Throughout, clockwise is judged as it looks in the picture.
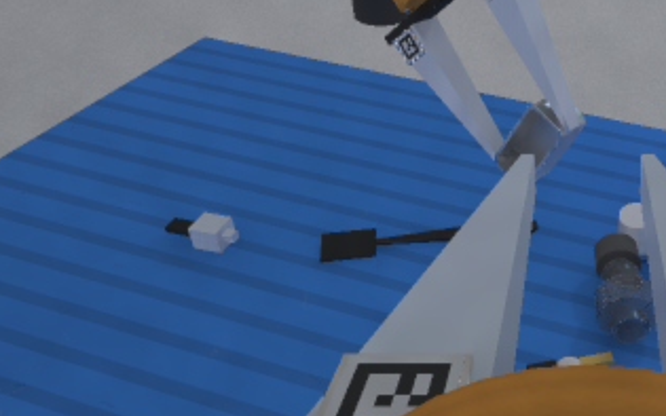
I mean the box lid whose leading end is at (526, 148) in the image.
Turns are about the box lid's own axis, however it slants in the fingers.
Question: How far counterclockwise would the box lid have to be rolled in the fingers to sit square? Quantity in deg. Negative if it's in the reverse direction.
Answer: -19

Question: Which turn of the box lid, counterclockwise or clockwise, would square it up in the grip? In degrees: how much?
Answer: 19° clockwise
